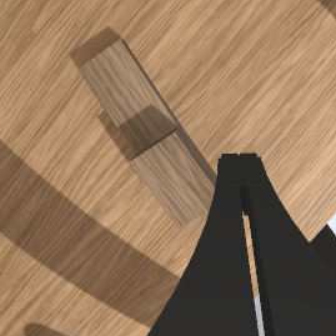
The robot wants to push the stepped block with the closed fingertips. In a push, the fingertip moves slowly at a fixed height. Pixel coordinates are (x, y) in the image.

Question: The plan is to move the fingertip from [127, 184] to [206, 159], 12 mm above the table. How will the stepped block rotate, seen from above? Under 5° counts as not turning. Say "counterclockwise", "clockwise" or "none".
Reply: counterclockwise

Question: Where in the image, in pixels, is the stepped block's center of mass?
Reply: [161, 147]
